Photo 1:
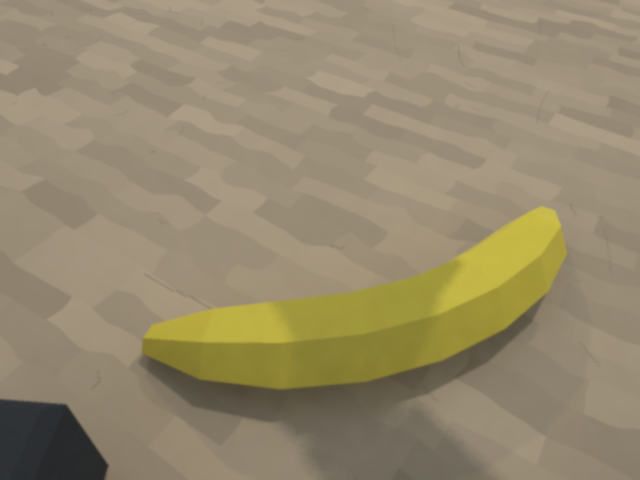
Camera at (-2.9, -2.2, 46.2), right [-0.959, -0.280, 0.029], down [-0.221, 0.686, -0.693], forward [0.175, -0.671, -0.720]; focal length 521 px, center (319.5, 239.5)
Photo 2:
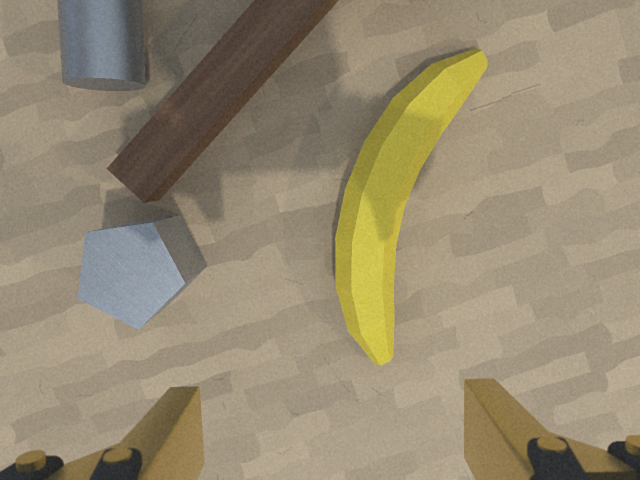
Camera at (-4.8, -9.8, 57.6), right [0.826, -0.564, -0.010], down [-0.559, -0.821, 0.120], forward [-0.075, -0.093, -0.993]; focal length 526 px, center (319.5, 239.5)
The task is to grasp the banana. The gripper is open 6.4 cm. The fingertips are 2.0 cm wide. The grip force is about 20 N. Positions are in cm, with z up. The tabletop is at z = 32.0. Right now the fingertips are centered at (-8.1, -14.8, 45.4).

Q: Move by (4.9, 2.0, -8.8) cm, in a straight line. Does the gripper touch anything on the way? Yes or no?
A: No

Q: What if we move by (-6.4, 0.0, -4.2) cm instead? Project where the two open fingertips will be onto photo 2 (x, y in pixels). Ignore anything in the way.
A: (76, 469) and (267, 464)
